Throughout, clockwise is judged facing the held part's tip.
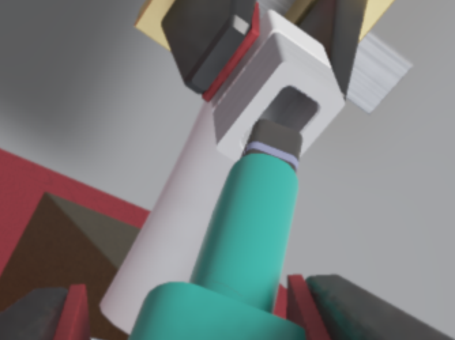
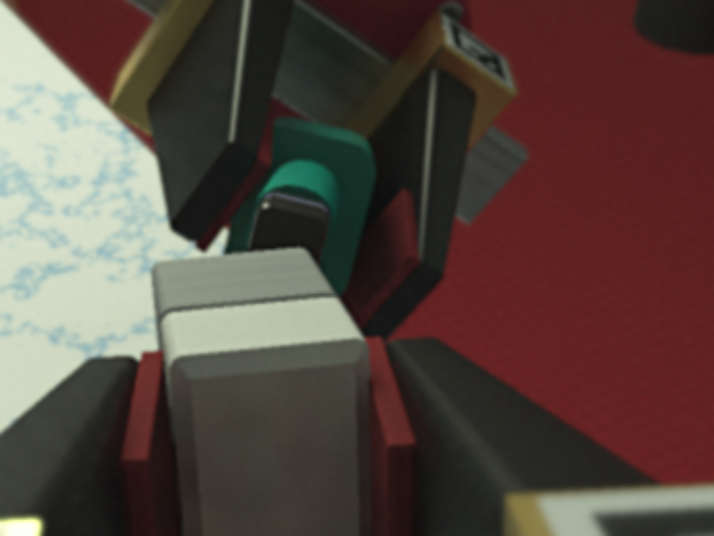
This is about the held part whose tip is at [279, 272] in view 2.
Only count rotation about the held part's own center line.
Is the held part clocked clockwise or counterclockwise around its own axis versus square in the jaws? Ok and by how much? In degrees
counterclockwise, 20 deg
